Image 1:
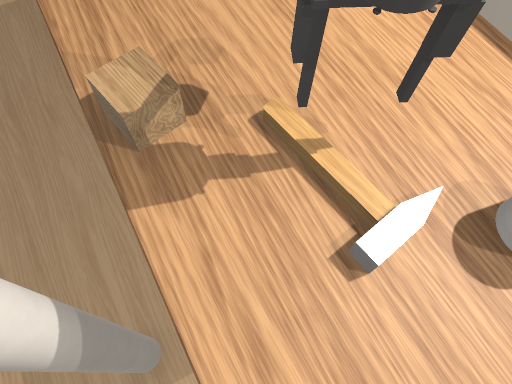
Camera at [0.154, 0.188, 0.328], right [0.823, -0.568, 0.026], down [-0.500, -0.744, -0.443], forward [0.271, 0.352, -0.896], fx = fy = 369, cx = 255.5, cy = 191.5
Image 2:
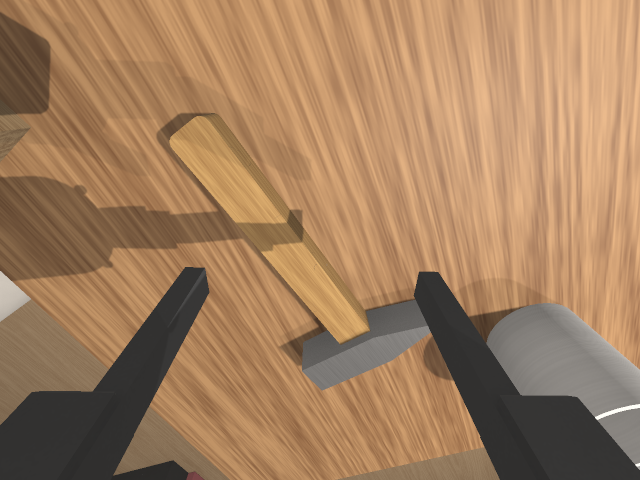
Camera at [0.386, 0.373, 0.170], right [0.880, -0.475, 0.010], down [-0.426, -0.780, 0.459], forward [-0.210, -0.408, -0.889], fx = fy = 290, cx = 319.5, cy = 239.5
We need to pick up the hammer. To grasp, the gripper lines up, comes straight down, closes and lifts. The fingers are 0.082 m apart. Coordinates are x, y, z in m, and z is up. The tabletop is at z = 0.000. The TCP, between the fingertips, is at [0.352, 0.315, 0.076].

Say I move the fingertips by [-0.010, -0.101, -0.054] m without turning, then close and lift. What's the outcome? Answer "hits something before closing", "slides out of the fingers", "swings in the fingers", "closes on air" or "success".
success

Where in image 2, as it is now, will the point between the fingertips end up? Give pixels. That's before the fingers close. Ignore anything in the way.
[369, 346]

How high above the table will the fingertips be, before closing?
0.023 m

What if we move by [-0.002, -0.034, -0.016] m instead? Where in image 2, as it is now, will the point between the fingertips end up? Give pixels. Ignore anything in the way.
[342, 314]

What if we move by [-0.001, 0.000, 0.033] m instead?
[306, 348]

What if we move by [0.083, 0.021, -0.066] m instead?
[437, 110]

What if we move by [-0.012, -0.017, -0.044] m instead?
[309, 266]
